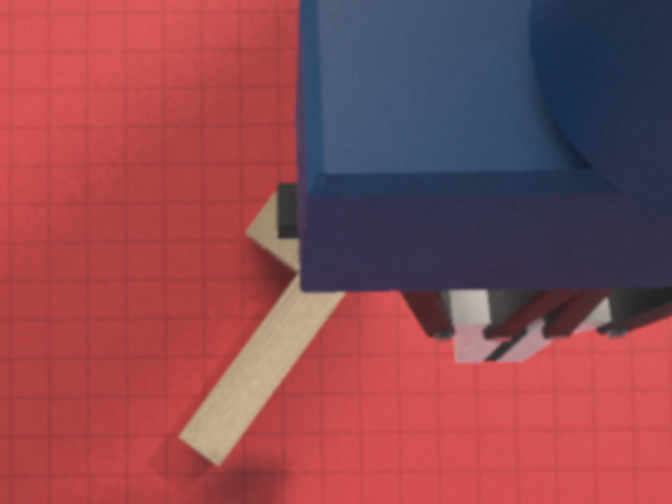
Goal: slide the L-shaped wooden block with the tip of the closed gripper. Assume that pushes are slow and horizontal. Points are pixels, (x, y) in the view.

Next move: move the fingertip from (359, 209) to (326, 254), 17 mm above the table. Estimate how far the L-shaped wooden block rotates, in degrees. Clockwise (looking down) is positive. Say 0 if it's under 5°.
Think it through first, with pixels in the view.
In the view, it goes mostly down.
The center of mass is at (276, 323).
The push's line passes through the center of mass.
Pushing down, through the center of mass, slides it with almost no turn.
Answer: 0
